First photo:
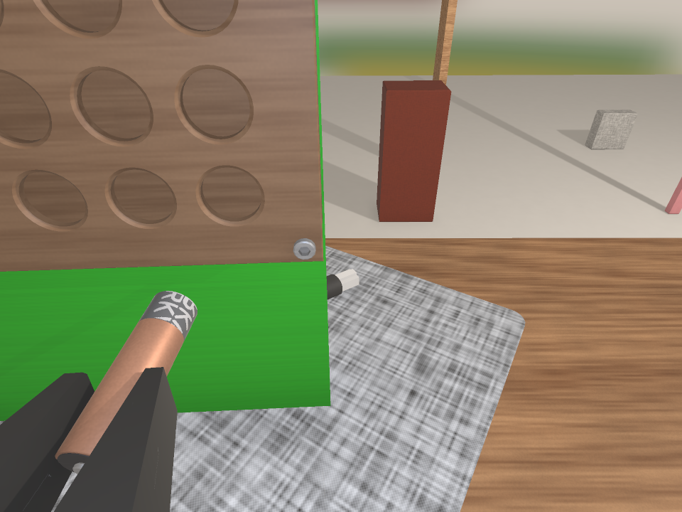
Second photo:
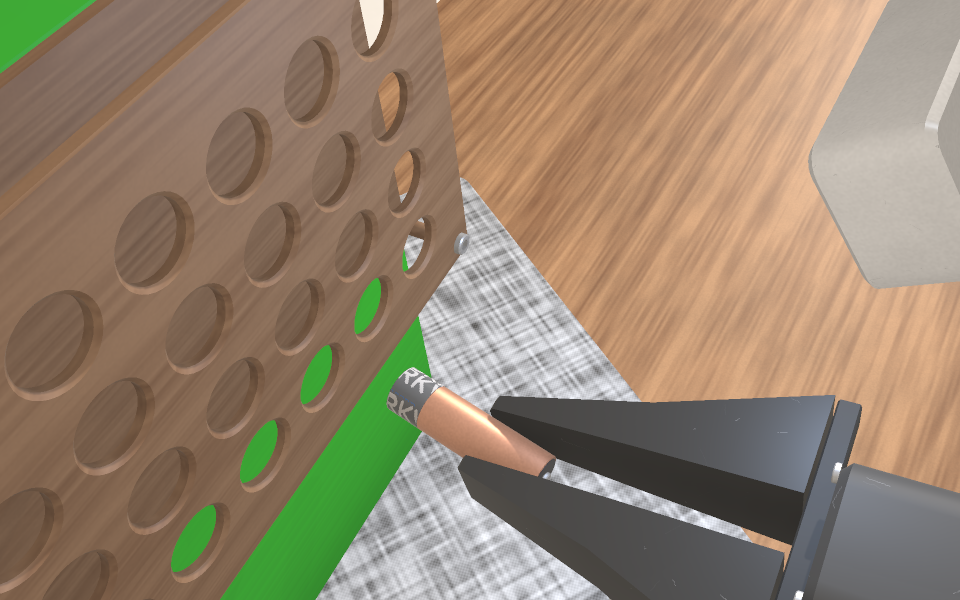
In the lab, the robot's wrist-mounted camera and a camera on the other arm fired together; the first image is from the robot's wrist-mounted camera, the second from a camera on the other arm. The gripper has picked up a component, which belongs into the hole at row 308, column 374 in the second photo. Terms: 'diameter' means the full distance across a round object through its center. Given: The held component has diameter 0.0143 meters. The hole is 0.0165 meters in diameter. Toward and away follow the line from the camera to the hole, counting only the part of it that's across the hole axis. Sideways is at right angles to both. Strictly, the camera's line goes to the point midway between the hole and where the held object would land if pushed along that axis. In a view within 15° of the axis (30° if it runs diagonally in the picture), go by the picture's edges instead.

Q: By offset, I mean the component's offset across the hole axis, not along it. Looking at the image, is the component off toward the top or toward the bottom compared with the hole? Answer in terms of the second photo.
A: It's off toward the bottom of the image.

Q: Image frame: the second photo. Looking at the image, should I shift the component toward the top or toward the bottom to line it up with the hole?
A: Shift it toward the top of the image.

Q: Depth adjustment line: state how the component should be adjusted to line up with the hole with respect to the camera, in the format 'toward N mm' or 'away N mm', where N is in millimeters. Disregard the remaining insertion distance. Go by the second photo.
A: toward 32.9 mm

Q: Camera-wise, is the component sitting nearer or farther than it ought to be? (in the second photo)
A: farther

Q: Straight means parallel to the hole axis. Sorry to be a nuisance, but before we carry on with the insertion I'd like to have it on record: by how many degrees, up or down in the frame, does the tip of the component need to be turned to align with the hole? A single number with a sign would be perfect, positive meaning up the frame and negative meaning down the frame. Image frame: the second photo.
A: -10.0°

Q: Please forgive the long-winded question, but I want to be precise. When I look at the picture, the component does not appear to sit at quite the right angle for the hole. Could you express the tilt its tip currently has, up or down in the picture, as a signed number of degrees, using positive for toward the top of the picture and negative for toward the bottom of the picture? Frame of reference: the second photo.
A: +10.0°
